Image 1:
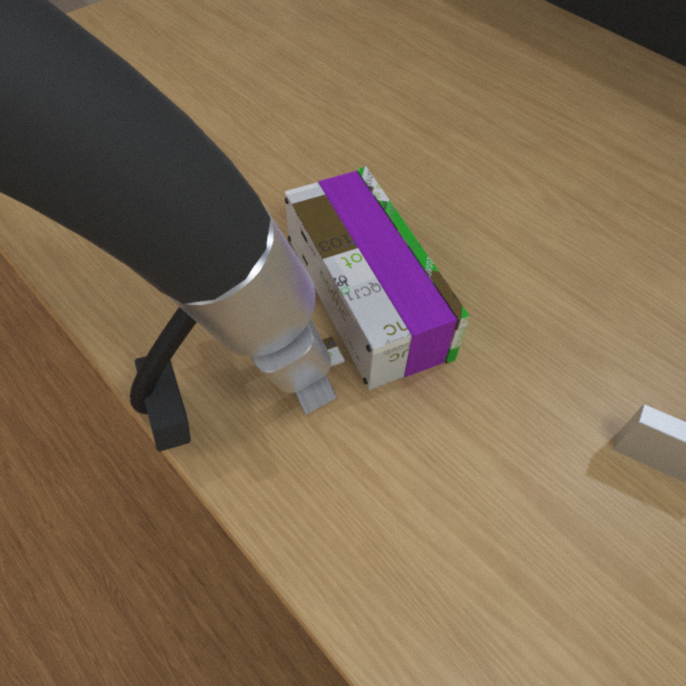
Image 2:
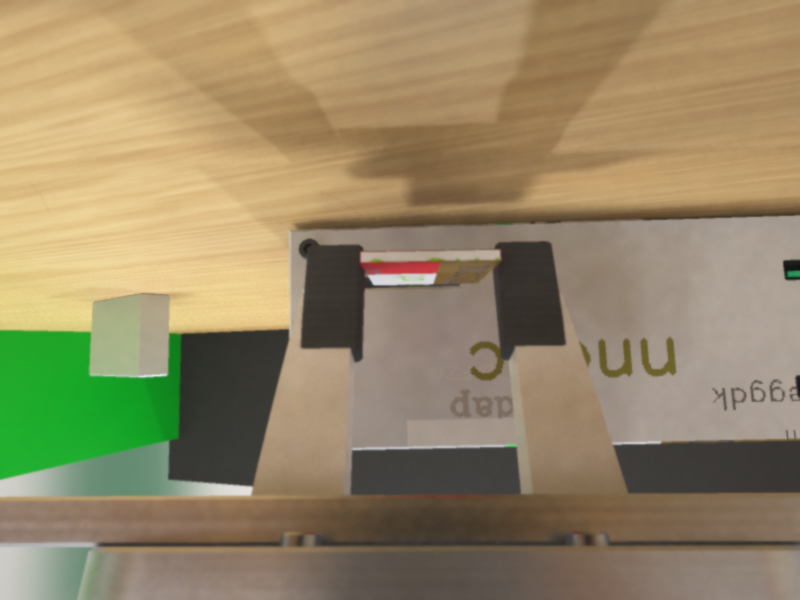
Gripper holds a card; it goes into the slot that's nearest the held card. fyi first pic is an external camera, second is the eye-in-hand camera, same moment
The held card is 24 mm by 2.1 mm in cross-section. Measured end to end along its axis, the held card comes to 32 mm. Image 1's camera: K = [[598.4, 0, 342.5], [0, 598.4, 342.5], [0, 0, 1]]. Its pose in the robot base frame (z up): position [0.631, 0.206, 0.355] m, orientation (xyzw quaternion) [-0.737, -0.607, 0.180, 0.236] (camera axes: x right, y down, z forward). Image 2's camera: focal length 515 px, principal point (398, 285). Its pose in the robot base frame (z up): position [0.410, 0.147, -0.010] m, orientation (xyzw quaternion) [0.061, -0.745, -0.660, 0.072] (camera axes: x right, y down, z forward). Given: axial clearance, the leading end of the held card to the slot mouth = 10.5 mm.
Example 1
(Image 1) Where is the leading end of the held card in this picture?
(338, 348)

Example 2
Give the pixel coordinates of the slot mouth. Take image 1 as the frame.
(352, 348)

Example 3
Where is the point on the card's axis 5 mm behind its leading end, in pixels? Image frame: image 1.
(332, 350)

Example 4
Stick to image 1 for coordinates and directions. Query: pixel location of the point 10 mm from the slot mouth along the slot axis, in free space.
(340, 352)

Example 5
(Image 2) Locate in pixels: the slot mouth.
(410, 281)

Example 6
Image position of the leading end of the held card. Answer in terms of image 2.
(425, 279)

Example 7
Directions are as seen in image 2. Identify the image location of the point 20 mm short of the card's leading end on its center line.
(428, 266)

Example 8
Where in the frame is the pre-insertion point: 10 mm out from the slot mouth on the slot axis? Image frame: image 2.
(410, 275)

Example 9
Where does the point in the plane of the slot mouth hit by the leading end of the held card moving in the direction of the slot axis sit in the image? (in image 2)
(424, 285)

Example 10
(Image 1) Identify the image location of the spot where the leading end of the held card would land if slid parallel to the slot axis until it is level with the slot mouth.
(350, 344)

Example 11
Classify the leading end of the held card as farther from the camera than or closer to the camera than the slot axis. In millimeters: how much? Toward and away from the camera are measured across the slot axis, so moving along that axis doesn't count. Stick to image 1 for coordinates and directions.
1 mm farther

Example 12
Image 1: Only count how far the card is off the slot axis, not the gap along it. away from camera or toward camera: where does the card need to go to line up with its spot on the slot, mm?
toward camera, 1 mm

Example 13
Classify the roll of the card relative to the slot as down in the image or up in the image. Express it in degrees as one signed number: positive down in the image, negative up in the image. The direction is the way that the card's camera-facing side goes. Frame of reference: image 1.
0.8

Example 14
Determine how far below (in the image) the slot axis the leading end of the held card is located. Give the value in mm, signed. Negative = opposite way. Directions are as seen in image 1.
-4

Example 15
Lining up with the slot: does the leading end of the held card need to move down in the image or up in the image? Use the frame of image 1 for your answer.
down

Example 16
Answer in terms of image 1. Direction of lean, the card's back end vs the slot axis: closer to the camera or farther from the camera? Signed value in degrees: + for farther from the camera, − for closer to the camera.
0.0

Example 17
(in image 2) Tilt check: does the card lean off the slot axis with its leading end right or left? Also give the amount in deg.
0.0 degrees

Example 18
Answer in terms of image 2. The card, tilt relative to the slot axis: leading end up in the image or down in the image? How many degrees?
0.0 degrees
